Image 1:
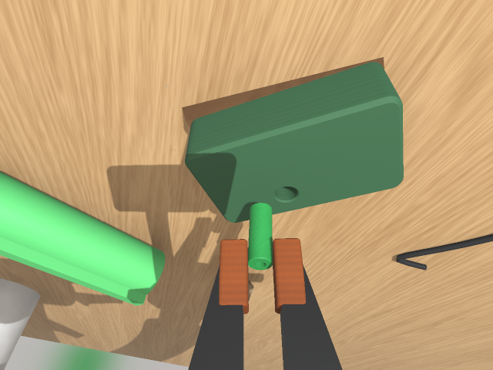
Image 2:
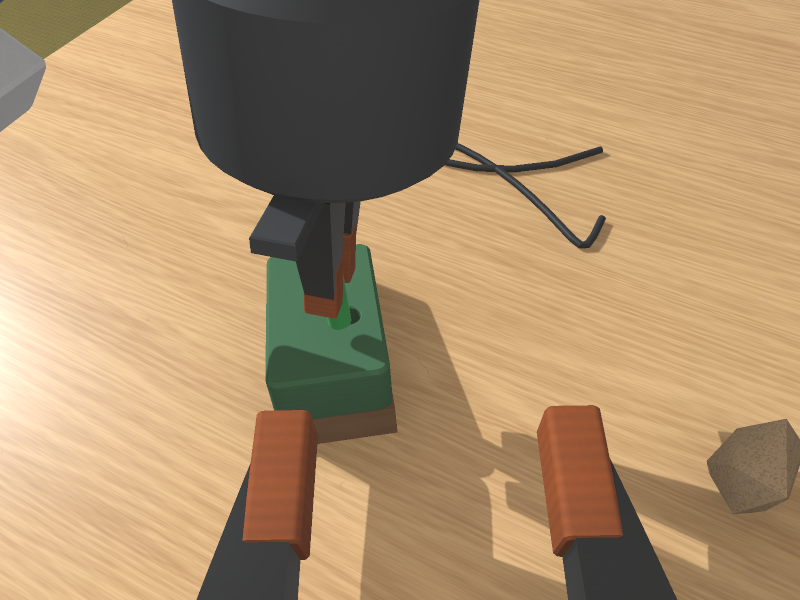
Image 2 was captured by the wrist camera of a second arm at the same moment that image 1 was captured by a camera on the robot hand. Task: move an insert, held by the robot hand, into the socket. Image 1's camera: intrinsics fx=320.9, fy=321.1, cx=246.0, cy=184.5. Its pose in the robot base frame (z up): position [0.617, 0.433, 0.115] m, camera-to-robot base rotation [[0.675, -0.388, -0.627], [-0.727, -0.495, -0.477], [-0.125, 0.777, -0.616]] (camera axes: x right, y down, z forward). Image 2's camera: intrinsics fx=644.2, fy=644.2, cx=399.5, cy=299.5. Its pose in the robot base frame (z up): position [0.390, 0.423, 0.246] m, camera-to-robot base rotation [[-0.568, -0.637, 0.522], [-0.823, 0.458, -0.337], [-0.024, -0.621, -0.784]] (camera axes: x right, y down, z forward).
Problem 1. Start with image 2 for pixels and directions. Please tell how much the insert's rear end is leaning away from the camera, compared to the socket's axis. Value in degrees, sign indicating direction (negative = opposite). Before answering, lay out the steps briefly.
If it were straight, the insert would be seen about 45° from end-on
It's seen about 43° from end-on
Its rear end leans 45 - 43 = 2° closer to the camera, so its tip points farther from the camera
Answer: -2
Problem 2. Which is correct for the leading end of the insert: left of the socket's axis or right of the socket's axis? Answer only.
left
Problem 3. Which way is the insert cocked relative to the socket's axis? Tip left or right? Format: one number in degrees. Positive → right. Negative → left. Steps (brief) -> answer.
Tip at [339, 321]
10 mm back along its center line: [336, 303]
If it were straight, that would be at [336, 303]
The difference has a component of 0.7 px left
At about 2.58 px/mm, that's 0.7 / 2.58 = 0.3 mm
Its rear end leans asin(0.3 / 10) = 2° that way, so its tip points right
Answer: 2
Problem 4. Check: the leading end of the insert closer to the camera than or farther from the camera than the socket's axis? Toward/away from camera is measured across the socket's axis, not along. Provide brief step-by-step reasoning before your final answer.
Image 2: tip at [339, 321], socket at [349, 315]
Image 1: tip at [260, 209], socket at [286, 194]
Let g be the gap along the axis, d the offset away from image 2's camera, and s the offset to the right in image 2
s ≈ -4.2 mm
In image 2 it looks -1.8 mm out along the axis: 0.71 g + 0.7 d + 0.01 s = -1.8
In image 1 it looks -11.3 mm across the axis (right is positive): 0.98 d + 0.22 s = -11.3
Solving: g = 8.0 mm, d = -10.6 mm
Answer: closer
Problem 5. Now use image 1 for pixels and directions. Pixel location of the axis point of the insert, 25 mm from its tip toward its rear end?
[260, 263]
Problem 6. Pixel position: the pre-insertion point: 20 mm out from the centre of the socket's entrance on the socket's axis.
[290, 233]
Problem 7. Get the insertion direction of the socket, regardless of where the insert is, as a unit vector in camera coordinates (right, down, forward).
[0.00, -0.75, 0.66]
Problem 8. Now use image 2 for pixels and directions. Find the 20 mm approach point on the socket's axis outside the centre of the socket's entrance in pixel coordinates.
[344, 279]
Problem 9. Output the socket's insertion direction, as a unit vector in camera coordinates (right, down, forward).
[0.04, 0.72, 0.69]
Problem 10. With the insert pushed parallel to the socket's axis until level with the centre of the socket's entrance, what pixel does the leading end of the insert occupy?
[341, 334]
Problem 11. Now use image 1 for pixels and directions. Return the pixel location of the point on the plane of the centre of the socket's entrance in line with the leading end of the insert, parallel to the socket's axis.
[260, 195]
